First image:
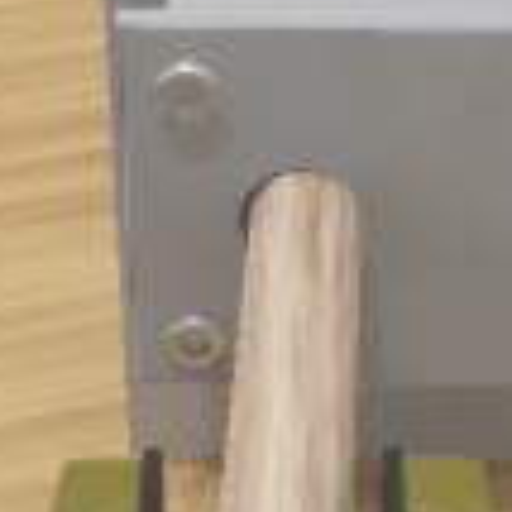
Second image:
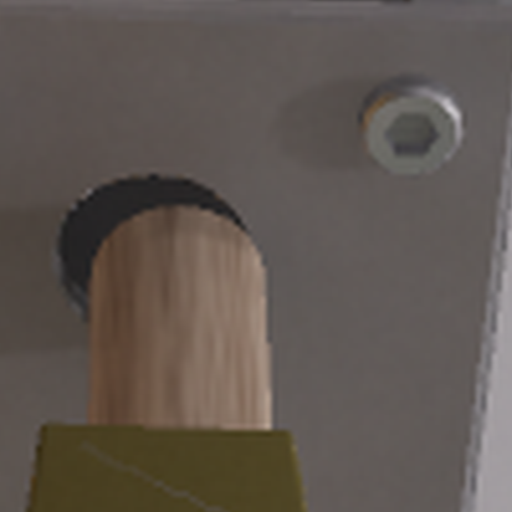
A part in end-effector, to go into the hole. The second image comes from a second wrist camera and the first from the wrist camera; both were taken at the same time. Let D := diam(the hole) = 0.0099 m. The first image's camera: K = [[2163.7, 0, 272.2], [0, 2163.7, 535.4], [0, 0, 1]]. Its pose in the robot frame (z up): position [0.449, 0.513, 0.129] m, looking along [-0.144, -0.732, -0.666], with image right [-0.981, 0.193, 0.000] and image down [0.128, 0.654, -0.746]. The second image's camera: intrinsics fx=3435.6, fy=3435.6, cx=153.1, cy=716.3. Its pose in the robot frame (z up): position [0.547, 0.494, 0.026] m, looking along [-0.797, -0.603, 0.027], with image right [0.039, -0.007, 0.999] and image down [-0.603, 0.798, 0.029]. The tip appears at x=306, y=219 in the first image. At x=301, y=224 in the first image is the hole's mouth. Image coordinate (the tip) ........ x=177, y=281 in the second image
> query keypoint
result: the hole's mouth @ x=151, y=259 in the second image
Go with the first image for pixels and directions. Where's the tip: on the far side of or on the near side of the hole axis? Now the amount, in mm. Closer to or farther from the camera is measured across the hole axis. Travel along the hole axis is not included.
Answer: 1.4 mm to the near side
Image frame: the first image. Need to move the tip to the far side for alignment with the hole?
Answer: Yes
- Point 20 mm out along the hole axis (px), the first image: x=298, y=372
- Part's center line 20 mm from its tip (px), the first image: x=295, y=368
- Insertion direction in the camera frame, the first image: [0.02, -0.67, 0.75]
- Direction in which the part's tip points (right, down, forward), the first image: [0.05, -0.66, 0.75]
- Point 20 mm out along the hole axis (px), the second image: x=151, y=489
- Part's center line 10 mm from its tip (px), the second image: x=179, y=387
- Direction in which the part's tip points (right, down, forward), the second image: [0.00, -0.63, 0.78]
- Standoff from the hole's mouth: 1.3 mm
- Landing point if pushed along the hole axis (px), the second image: x=177, y=267
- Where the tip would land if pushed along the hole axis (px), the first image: x=306, y=210
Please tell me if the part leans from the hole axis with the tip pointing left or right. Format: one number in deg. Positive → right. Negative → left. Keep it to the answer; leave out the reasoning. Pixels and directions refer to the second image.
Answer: -0.1
